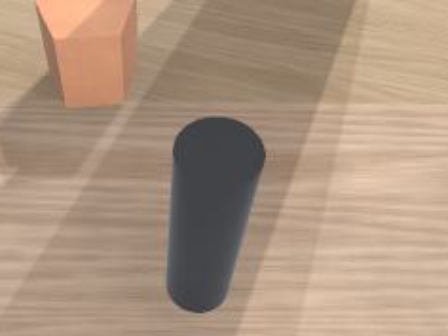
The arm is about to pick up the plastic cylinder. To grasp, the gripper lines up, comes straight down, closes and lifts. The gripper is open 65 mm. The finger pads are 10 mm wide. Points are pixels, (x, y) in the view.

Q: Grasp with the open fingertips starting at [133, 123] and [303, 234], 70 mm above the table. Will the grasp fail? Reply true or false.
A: false
